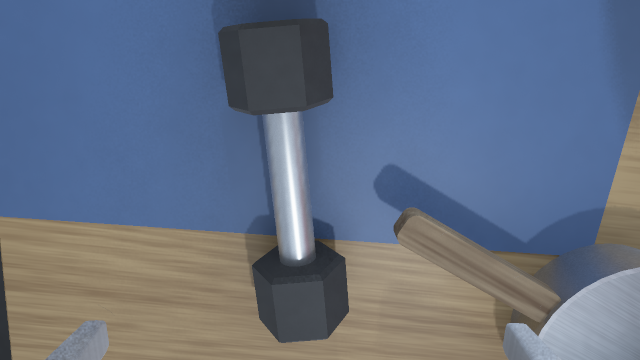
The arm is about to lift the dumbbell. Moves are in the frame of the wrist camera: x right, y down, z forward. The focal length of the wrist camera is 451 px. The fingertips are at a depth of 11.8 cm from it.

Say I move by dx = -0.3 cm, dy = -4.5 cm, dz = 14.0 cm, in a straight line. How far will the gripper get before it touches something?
All the way

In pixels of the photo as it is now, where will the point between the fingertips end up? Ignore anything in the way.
(310, 173)
